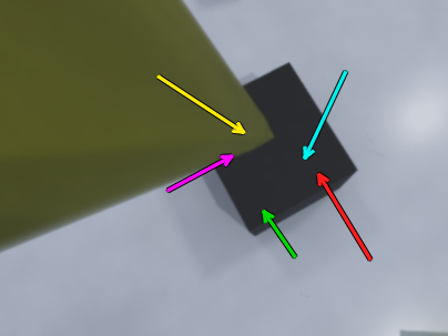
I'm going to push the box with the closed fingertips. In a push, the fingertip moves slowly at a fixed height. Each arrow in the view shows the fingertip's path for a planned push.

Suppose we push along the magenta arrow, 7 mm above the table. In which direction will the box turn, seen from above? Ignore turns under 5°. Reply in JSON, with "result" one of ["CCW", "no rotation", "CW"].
{"result": "CW"}
